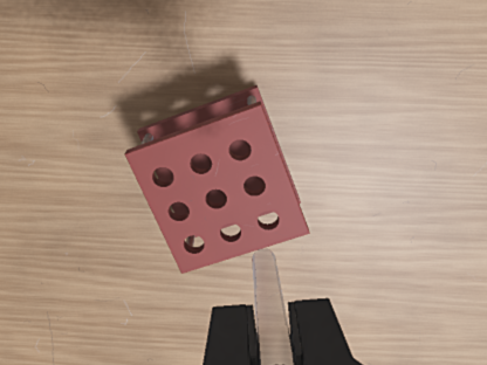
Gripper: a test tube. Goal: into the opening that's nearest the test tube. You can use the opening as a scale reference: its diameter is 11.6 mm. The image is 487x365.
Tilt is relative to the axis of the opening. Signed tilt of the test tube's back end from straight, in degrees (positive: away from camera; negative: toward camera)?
-10.9°

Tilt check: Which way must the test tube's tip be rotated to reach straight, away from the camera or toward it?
The tip must be rotated 10.9° toward the camera.

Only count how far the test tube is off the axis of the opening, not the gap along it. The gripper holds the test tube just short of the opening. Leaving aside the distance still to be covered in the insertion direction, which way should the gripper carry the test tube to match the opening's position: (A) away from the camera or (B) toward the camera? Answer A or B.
A

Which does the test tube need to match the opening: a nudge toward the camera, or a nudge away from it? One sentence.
It needs a nudge away from the camera.
